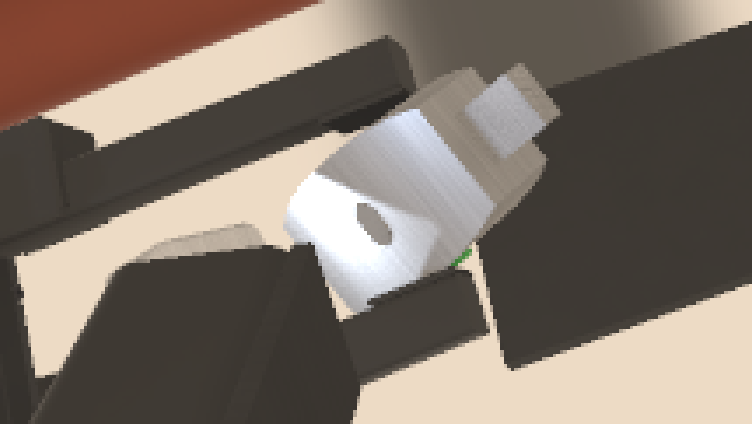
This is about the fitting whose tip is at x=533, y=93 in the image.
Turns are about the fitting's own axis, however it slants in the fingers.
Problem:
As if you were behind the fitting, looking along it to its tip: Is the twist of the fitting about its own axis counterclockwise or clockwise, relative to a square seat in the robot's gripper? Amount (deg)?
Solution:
26° clockwise
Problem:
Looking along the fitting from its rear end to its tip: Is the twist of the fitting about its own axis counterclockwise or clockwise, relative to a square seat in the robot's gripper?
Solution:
Clockwise
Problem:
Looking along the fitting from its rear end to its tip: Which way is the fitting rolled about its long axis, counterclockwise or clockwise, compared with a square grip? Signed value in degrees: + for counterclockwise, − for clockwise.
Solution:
-26
